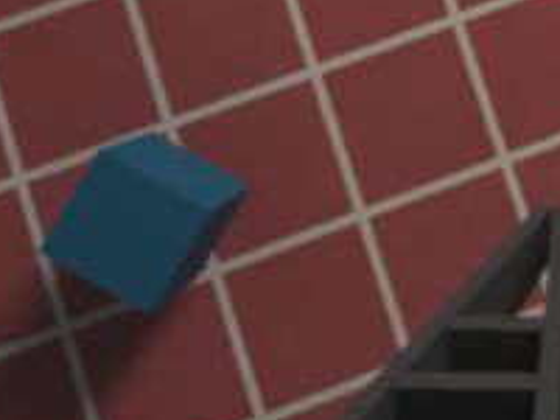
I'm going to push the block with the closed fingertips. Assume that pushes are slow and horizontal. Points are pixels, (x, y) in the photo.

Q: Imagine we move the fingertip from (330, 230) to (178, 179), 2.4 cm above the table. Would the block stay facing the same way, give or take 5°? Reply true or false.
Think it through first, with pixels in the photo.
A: In the photo, it goes mostly left.
The center of mass is at (150, 217). Projected to the push's height, it's at (133, 226).
The push's line passes above the center of mass.
Pushing left, above the center of mass, turns it counterclockwise.
Answer: false
